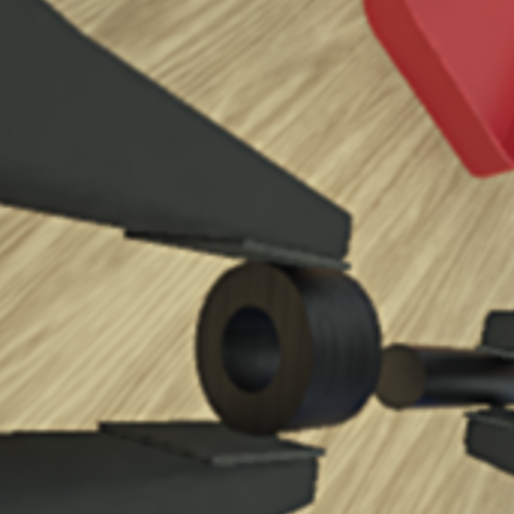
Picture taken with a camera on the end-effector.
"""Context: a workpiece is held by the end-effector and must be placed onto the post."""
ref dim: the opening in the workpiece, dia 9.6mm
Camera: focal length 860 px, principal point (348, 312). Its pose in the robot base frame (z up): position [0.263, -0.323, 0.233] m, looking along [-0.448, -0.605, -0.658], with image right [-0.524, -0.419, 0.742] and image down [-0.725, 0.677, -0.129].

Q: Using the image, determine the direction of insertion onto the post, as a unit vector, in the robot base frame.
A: [-0.72, -0.69, -0.07]
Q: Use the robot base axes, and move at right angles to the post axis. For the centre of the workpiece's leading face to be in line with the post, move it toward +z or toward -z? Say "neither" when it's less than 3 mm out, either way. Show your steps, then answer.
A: Move toward the bottom of the picture ≈ 3.5 mm, along [-0.68, 0.72, -0.12]
Move further from the camera ≈ 0.6 mm, along [0.13, -0.03, -0.99]
z: 3.5 × -0.12 + 0.6 × -0.99 = -1.0 mm
Answer: neither
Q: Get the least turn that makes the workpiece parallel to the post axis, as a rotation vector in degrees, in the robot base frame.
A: [3, -3, -3]
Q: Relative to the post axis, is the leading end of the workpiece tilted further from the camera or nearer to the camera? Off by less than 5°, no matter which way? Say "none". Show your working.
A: If it were straight, the workpiece would be seen about 40° from end-on
It's seen about 43° from end-on
Its tail end leans 43 - 40 = 3° further from the camera, so its leading end points nearer to the camera
Answer: none
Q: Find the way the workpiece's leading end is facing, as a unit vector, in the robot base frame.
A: [-0.69, -0.73, 0.00]
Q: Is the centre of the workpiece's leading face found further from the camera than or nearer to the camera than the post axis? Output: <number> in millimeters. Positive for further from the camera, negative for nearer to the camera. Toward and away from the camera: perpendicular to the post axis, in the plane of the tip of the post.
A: -0.6
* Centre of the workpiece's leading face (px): (322, 346)
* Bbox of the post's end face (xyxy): [369, 342, 425, 411]
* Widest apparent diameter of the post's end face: 68 px
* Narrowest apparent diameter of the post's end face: 56 px
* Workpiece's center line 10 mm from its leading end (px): (259, 348)
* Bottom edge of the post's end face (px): (395, 411)
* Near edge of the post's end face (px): (425, 378)
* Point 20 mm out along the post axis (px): (298, 375)
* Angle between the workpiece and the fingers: 7°
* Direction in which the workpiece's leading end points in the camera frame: [0.66, 0.00, 0.75]
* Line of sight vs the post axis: 35°
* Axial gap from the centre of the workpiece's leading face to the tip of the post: 16.5 mm
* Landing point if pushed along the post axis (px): (401, 350)
